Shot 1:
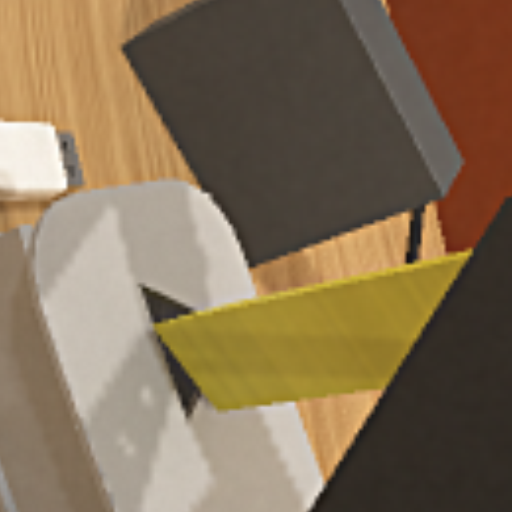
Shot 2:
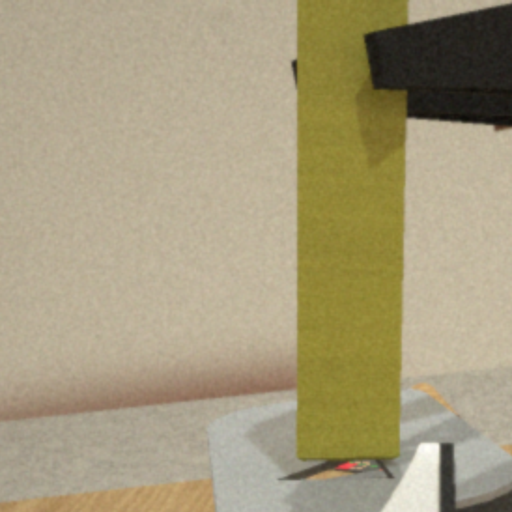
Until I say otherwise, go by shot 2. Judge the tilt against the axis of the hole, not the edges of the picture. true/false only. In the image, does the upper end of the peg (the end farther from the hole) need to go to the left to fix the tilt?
true
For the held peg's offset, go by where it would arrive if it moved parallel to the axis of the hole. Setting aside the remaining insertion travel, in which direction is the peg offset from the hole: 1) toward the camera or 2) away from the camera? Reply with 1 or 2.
2
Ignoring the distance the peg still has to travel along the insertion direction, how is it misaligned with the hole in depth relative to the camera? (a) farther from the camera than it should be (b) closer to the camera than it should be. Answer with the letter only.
a
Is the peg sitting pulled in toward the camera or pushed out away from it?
Pushed out away from the camera, 1.0 mm.
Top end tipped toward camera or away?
away
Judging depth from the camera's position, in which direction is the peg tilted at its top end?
Away from the camera's position
